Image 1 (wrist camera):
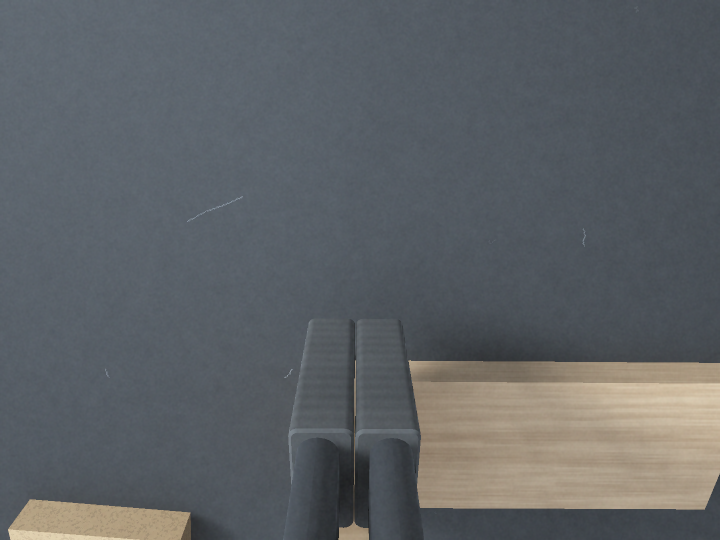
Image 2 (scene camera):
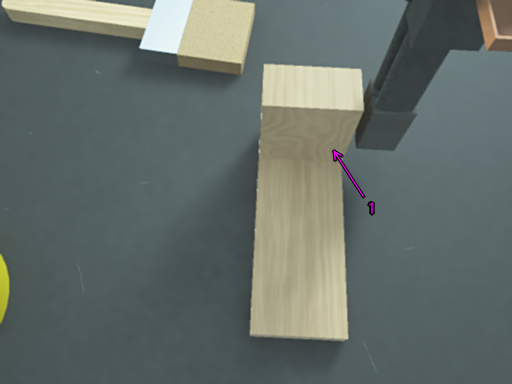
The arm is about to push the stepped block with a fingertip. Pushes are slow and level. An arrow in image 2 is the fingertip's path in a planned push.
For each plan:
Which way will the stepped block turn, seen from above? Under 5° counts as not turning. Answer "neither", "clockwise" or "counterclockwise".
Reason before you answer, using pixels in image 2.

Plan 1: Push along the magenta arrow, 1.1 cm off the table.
Center of mass: [302, 169]
Path: [363, 196] to [334, 151]
Looking along the push, its line passes 2.8 cm right of the center of mass.
Pushing on the right turns it counterclockwise.
Answer: counterclockwise
